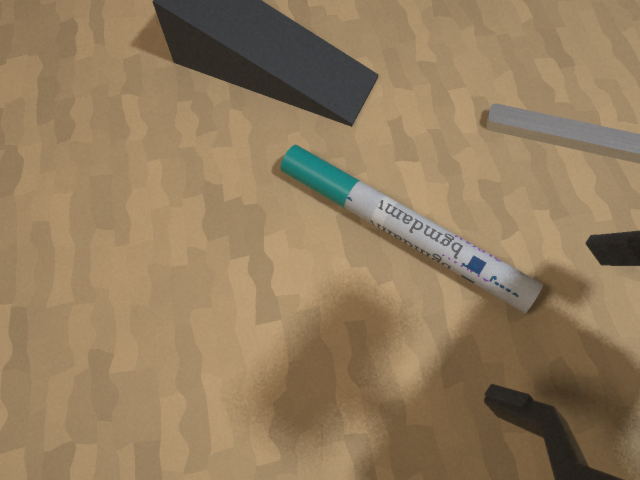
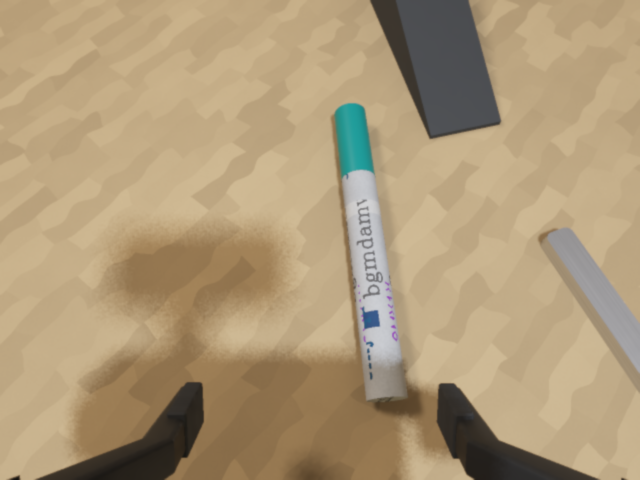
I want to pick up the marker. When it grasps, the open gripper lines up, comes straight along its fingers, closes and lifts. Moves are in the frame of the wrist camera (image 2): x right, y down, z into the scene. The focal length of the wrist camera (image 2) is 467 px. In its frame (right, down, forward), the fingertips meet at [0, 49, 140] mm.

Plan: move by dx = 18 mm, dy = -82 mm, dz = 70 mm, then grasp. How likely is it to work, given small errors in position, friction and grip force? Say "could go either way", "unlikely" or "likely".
unlikely
